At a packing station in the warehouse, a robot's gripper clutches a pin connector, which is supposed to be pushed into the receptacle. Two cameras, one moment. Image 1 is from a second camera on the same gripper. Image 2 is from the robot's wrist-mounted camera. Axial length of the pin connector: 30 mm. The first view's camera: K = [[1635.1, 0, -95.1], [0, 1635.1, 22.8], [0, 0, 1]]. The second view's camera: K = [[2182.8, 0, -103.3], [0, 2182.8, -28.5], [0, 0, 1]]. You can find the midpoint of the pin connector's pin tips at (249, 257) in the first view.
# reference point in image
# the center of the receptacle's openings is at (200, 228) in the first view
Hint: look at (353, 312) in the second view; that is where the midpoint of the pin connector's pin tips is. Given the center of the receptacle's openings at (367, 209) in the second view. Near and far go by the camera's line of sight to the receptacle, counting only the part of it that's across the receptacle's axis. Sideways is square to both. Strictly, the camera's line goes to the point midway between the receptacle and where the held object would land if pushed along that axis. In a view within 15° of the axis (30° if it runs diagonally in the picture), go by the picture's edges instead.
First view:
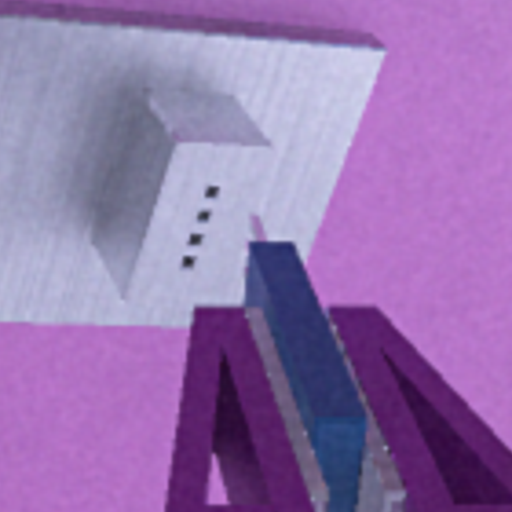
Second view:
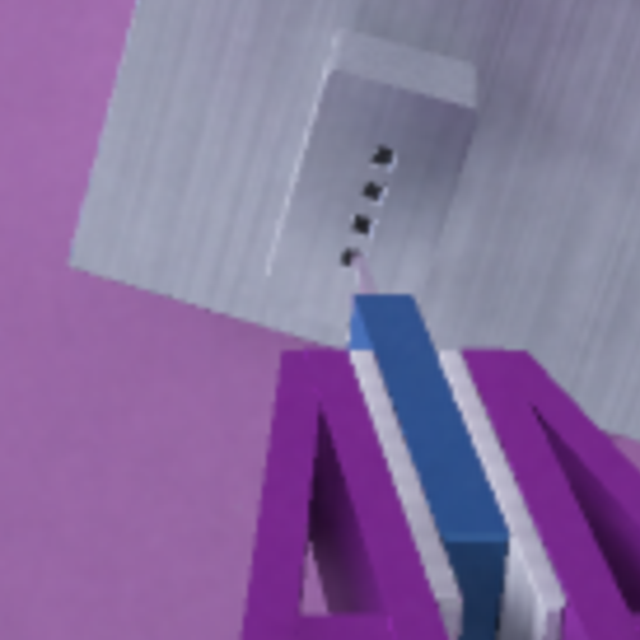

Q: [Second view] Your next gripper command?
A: Tilt the pin connector's back end 14° left and 6° closer to the camera, pivoting on its leading end. Turn it 12° clockwise, as seen from its back end. Move the pin connector 3.4 mm closer to the camera. Then slide it straight in.
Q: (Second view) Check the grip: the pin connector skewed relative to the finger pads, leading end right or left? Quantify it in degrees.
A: 0°
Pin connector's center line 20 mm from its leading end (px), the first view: (300, 398)
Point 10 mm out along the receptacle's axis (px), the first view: (245, 296)
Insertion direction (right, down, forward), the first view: [-0.23, -0.47, 0.85]
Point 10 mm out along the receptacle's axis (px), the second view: (361, 268)
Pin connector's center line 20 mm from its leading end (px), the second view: (421, 504)
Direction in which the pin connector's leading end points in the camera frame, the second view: [0.01, -0.38, 0.92]
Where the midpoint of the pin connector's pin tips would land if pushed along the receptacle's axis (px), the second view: (359, 256)
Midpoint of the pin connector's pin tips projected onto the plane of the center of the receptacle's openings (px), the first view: (206, 196)
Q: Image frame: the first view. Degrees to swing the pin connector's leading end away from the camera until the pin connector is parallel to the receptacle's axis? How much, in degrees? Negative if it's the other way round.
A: -13
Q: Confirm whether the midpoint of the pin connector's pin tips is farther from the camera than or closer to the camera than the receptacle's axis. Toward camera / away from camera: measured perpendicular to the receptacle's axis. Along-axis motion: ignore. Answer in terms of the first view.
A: Closer
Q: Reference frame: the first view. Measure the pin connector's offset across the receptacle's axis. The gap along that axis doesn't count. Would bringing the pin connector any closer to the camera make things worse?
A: Yes
